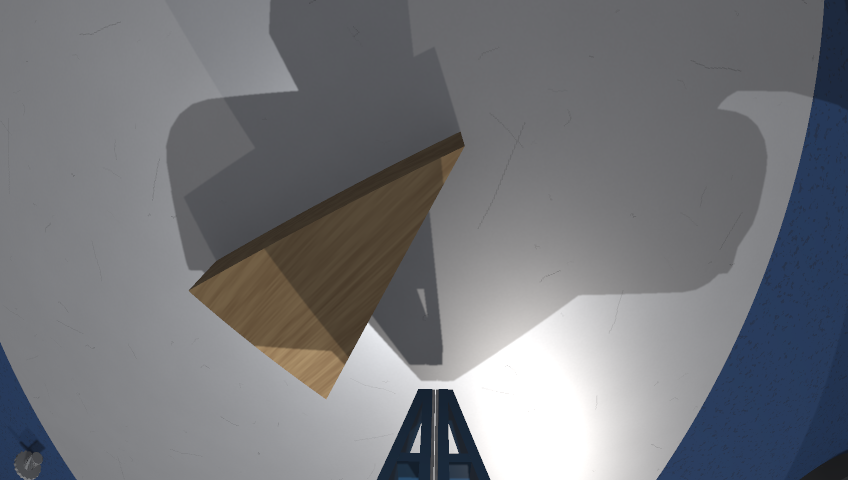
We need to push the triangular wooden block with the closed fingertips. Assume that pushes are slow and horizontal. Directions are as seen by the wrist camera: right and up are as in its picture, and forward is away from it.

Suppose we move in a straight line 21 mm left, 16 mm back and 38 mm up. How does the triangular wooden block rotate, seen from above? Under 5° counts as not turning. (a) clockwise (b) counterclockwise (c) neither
b

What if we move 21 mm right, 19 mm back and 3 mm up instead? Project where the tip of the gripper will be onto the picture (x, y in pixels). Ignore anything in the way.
(521, 410)
